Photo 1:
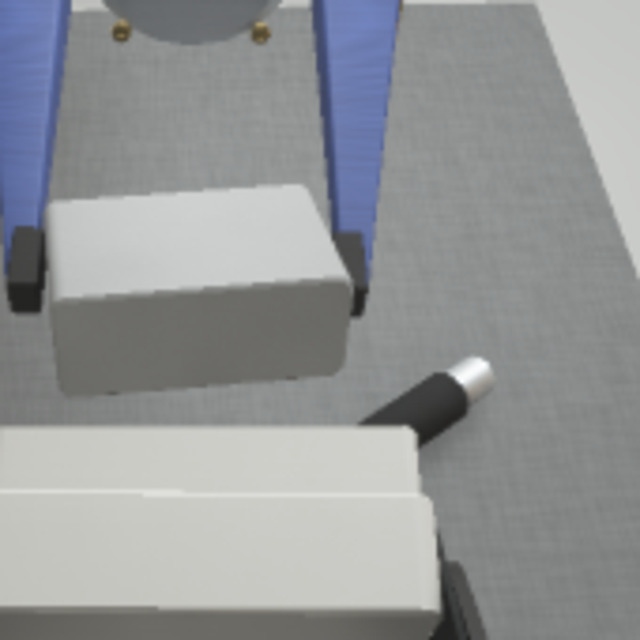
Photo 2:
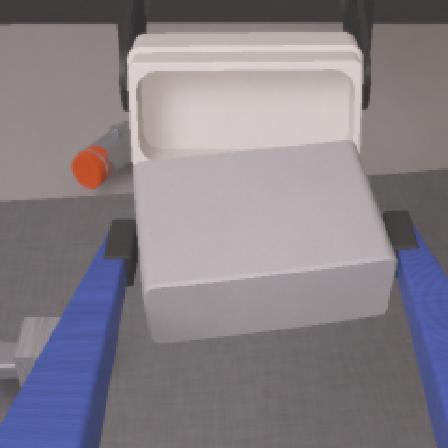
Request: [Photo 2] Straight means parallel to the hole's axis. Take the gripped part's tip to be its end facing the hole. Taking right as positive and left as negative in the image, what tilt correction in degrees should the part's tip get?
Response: 8°

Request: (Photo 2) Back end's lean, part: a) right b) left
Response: a

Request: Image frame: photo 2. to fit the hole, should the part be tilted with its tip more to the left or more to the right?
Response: right

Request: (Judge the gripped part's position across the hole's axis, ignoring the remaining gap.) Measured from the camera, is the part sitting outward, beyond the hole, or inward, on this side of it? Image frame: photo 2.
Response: Outward

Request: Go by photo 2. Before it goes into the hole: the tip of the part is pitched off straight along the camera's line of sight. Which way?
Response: Toward the lens

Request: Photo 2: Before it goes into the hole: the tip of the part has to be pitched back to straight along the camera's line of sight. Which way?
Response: Away from the lens

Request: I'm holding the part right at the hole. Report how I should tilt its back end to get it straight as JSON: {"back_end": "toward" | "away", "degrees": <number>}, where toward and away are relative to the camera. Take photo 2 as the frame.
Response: {"back_end": "toward", "degrees": 22}

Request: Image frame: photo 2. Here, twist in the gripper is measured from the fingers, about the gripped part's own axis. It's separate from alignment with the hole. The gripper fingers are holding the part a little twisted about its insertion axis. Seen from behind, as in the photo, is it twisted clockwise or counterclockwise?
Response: Clockwise

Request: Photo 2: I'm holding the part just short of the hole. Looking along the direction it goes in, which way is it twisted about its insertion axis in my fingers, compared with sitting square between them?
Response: Clockwise
